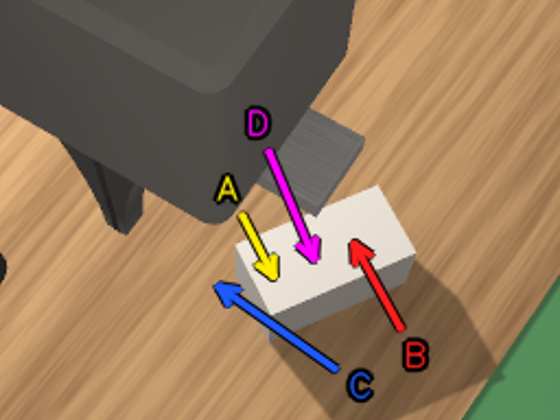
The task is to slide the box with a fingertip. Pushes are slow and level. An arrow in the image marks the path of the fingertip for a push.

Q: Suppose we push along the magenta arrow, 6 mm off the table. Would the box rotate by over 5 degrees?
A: No
